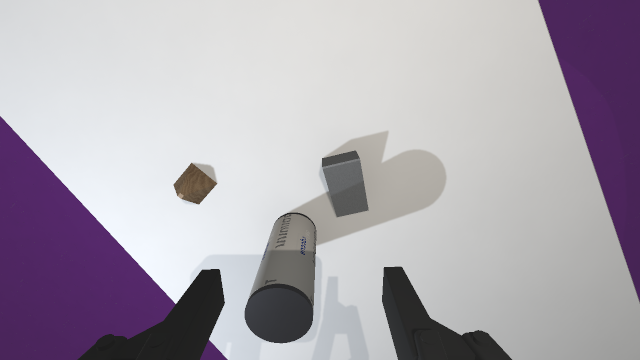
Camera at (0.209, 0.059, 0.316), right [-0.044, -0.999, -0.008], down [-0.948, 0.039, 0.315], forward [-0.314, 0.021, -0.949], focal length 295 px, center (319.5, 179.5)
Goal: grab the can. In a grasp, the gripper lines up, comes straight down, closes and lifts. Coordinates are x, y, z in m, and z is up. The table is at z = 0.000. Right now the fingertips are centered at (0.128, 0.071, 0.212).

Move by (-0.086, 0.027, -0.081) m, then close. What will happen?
It's held firmly, and lifts cleanly.

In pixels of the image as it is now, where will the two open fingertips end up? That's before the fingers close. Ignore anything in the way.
(237, 311) and (325, 310)

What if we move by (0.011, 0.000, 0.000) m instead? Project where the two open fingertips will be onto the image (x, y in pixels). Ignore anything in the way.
(218, 265) and (383, 262)

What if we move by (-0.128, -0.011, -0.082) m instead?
(291, 350) and (373, 349)

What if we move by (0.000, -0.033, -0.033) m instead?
(304, 243) and (433, 241)

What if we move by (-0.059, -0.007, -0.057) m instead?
(272, 303) and (374, 302)

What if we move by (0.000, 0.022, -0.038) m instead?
(204, 242) and (328, 240)

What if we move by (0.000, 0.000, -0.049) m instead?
(249, 231) and (366, 229)

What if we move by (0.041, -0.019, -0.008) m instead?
(259, 187) and (428, 184)
